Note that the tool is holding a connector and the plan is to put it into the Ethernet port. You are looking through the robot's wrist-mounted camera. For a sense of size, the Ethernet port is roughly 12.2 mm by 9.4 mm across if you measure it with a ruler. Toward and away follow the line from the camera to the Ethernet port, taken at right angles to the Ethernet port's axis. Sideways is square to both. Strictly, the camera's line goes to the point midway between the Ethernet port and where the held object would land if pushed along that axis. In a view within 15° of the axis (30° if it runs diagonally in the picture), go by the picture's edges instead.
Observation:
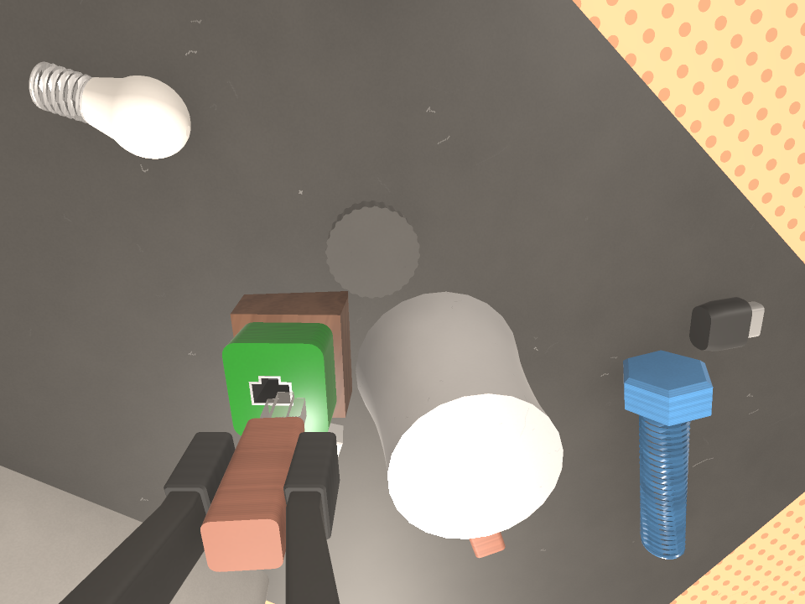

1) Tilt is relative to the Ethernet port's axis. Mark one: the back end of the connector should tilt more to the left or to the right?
left
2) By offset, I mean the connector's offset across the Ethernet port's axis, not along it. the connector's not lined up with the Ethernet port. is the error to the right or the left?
to the right
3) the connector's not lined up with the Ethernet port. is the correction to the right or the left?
to the left
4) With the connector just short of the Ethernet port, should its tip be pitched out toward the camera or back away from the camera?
Out toward the camera
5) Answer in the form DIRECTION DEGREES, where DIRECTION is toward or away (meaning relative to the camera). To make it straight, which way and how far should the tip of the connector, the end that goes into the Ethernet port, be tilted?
toward 2
